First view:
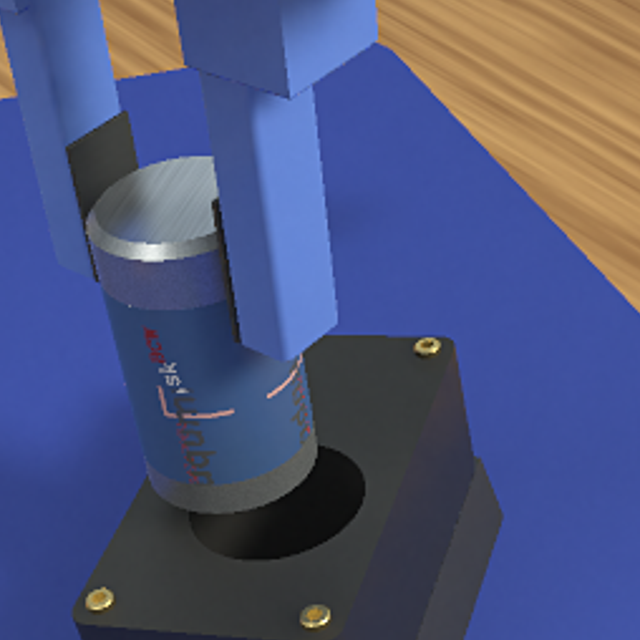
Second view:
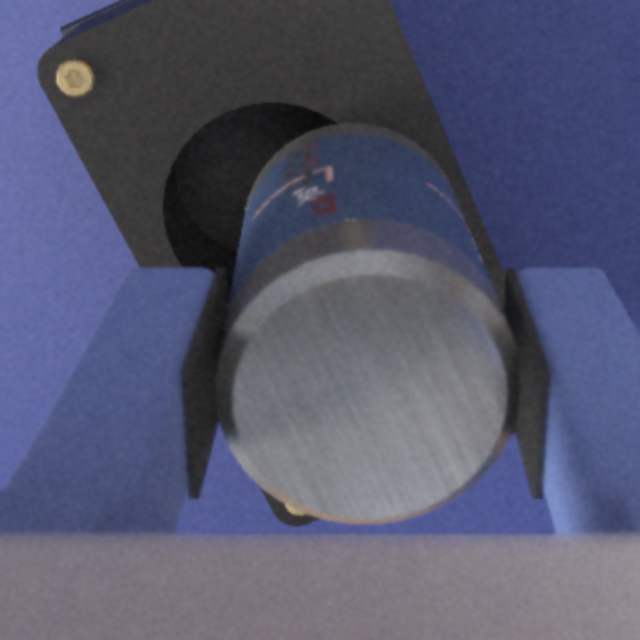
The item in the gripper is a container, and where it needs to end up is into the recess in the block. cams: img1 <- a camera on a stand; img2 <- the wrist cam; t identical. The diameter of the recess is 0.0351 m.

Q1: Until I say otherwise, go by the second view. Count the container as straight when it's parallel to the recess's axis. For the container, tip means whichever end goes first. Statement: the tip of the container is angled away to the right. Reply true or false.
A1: true
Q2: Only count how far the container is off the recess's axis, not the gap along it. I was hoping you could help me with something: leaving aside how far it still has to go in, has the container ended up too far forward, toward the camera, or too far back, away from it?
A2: back
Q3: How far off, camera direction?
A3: 3.7 mm too far from the camera.
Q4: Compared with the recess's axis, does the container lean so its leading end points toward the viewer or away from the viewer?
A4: Toward
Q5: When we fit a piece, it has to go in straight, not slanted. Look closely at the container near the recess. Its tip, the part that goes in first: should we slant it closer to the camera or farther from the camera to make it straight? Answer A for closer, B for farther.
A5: B
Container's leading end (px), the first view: [234, 465]
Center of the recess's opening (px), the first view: [276, 499]
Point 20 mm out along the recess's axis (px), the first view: [254, 418]
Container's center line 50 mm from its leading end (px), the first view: [188, 248]
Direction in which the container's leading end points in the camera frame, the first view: [0.16, 0.75, 0.64]
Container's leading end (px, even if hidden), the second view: [351, 223]
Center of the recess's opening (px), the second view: [273, 210]
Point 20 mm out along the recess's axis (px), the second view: [275, 249]
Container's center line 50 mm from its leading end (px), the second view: [366, 360]
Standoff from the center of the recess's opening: 2.8 mm
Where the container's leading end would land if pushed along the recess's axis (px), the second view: [350, 218]
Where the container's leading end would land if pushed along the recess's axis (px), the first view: [237, 476]
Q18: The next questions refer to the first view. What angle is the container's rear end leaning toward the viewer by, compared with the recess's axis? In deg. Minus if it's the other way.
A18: +1
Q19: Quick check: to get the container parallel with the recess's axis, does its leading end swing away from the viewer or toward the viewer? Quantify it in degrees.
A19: Toward, 1 deg
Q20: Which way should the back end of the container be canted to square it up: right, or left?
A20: It should be canted left.
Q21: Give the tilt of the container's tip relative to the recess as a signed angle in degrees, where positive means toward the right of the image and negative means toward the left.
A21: -3°
